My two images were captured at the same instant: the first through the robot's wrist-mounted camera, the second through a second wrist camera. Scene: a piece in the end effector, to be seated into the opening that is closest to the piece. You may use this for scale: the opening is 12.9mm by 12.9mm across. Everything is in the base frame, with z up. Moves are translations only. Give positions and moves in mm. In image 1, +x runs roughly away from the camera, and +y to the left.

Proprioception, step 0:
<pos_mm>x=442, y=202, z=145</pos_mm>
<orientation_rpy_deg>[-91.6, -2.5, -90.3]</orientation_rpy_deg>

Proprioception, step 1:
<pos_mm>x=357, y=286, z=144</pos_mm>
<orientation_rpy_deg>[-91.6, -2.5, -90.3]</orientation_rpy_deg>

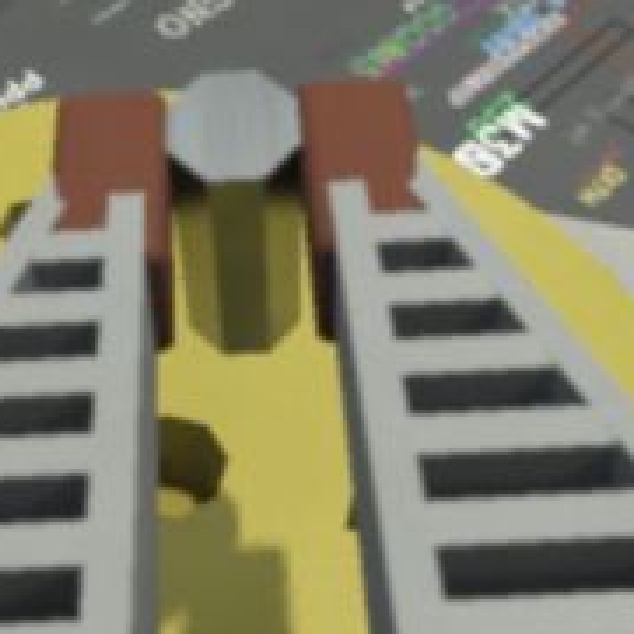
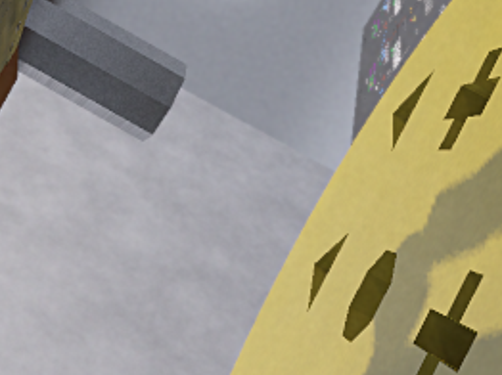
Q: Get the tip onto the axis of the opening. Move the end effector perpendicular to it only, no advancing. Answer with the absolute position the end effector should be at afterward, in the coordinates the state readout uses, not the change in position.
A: x=361, y=294, z=144
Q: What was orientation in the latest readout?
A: [-91.6, -2.5, -90.3]
